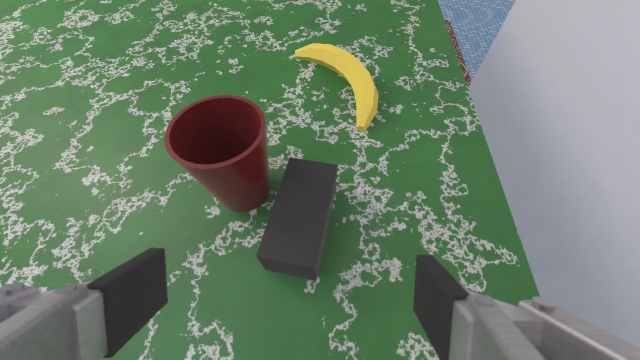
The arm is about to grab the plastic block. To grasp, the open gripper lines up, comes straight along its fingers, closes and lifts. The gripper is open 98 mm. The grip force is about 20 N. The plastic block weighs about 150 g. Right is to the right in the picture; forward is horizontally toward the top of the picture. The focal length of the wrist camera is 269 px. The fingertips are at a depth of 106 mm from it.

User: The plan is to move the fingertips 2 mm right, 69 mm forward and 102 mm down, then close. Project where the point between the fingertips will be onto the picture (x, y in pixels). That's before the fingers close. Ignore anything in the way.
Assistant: [309, 222]

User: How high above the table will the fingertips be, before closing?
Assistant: 23 mm

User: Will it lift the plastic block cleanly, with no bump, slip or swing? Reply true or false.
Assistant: true
